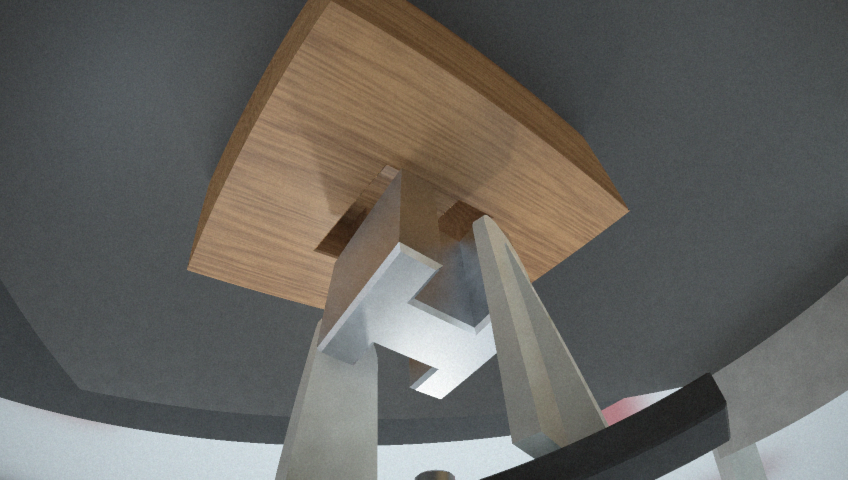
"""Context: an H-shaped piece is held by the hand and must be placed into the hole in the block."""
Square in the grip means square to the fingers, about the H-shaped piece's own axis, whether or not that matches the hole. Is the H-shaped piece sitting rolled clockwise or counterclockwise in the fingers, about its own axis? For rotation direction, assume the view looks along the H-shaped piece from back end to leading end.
counterclockwise
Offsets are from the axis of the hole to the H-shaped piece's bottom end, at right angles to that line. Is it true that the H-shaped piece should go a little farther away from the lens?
Yes
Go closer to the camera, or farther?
Farther.
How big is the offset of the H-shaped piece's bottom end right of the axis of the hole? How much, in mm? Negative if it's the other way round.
+5.1
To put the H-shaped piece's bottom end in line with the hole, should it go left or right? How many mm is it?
left, 5.1 mm
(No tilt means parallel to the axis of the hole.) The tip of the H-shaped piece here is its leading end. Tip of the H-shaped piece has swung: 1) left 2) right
2
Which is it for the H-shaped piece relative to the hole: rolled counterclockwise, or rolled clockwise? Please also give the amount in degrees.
counterclockwise, 3°
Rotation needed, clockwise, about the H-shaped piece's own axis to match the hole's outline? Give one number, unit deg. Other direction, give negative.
+3
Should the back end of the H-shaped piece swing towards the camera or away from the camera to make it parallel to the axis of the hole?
away
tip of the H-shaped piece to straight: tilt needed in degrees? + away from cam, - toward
-18°
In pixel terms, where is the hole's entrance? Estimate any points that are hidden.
(402, 233)
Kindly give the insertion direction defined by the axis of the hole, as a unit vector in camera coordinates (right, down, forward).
[-0.15, -0.77, 0.62]
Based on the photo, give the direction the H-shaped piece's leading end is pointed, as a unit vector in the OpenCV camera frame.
[-0.03, -0.55, 0.83]
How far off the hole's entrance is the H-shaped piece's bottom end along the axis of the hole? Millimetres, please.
11.8 mm
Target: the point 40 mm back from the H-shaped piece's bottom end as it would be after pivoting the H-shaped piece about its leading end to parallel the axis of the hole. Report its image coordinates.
(441, 359)
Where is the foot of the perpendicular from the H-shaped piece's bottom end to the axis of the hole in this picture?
(406, 260)
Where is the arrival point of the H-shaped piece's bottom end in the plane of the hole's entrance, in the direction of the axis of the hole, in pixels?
(415, 219)
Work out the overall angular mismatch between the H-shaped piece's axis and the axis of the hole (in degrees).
18°
